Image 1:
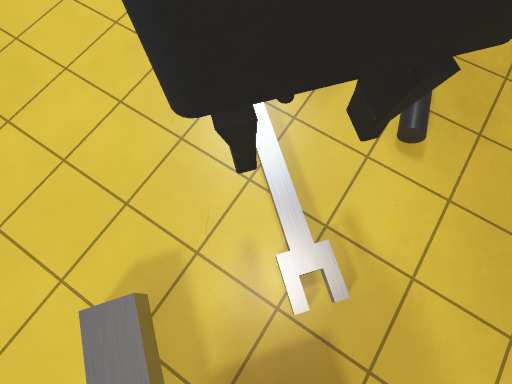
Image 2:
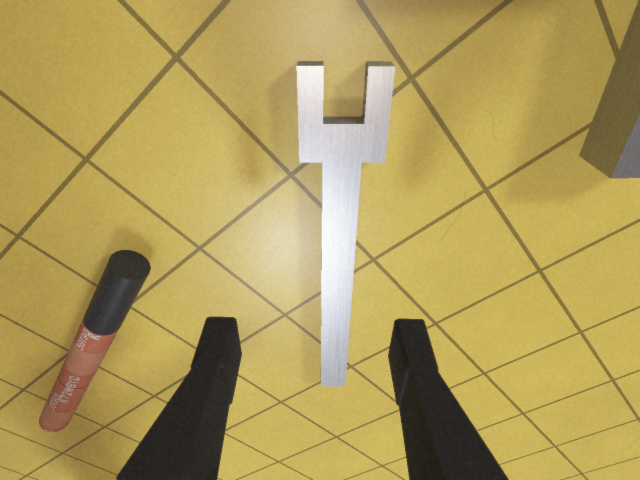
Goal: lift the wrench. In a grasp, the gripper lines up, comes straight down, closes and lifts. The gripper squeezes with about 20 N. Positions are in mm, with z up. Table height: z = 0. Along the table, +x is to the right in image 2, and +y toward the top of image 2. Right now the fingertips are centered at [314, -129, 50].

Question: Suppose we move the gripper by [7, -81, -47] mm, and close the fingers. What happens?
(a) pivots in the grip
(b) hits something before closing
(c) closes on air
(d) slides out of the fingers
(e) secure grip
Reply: e

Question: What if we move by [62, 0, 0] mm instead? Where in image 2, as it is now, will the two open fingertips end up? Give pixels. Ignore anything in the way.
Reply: [433, 336] and [584, 338]

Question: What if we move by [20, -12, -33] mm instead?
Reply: [305, 292] and [423, 293]

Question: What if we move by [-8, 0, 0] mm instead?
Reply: [213, 337] and [364, 339]

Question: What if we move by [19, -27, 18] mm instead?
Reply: [300, 436] and [449, 437]

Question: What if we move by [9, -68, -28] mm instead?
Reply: [286, 385] and [386, 386]

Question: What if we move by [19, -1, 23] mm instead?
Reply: [296, 404] and [473, 406]

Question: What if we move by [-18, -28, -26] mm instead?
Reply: [215, 331] and [331, 332]
